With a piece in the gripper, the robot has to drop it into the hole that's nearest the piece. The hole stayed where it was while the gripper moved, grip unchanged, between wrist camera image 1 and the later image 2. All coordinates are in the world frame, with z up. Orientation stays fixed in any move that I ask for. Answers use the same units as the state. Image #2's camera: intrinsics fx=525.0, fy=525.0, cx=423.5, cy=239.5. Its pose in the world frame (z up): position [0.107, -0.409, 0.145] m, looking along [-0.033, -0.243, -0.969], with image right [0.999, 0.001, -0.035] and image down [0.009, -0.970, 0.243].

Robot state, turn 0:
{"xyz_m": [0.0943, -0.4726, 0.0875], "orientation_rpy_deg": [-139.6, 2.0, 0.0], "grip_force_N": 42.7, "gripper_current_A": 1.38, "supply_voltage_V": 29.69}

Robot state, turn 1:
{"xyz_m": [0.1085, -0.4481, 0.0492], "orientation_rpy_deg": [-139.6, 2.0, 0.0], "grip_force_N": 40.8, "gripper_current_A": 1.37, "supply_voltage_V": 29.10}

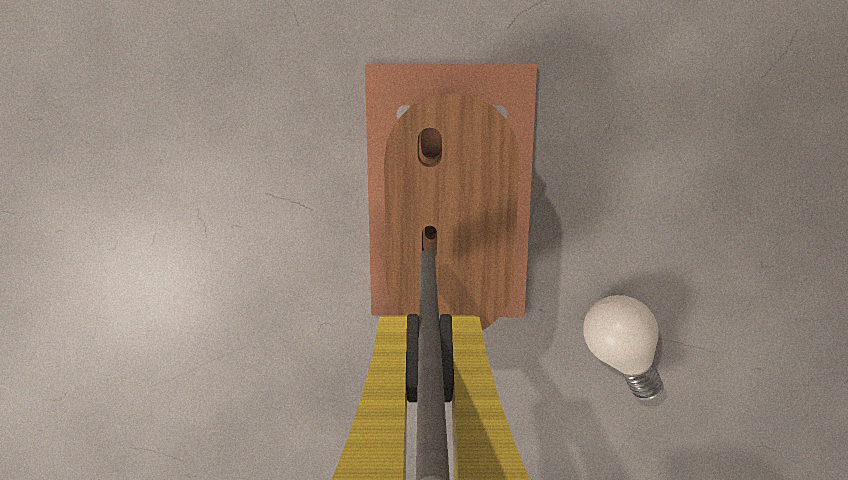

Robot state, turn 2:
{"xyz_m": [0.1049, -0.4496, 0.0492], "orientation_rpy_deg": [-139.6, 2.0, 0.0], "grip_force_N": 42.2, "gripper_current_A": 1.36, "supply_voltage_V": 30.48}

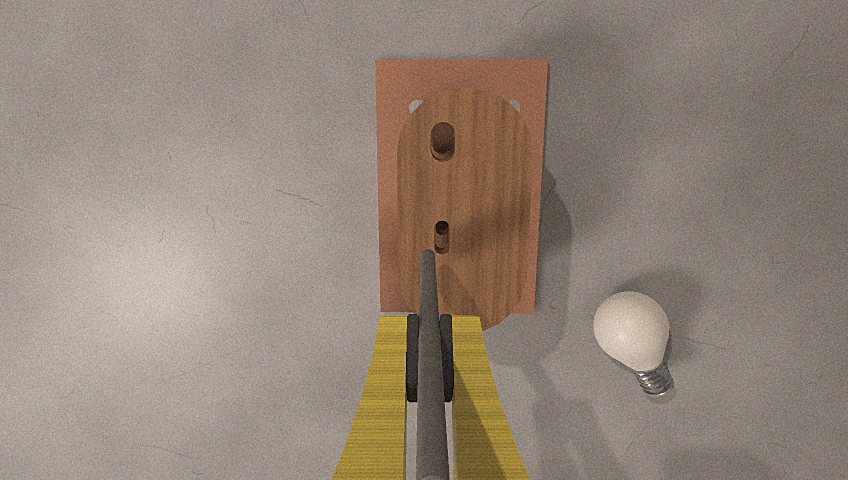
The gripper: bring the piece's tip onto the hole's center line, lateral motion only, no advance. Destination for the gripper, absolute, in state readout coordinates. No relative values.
[0.1088, -0.4439, 0.0492]
